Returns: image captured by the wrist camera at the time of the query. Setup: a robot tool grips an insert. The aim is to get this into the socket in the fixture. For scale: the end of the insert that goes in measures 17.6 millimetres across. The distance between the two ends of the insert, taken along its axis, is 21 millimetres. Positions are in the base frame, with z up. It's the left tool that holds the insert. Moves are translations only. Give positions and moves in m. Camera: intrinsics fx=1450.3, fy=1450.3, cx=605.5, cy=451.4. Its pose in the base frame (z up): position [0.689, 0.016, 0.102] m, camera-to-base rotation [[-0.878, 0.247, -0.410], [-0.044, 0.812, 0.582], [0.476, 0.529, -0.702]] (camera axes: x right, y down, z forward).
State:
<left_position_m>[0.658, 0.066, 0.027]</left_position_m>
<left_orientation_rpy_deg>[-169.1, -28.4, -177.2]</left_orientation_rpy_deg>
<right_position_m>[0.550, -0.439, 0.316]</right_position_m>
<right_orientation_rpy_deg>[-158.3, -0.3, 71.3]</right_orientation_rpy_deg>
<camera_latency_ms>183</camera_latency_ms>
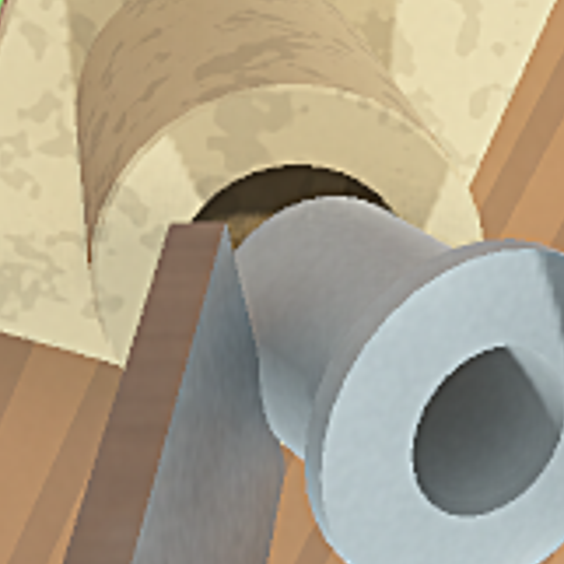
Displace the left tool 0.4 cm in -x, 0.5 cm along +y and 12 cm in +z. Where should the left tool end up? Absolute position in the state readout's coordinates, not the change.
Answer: [0.654, 0.071, 0.147]

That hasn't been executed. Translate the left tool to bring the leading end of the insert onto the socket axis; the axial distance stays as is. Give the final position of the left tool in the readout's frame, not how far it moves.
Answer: [0.659, 0.066, 0.027]

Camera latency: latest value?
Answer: 183 ms
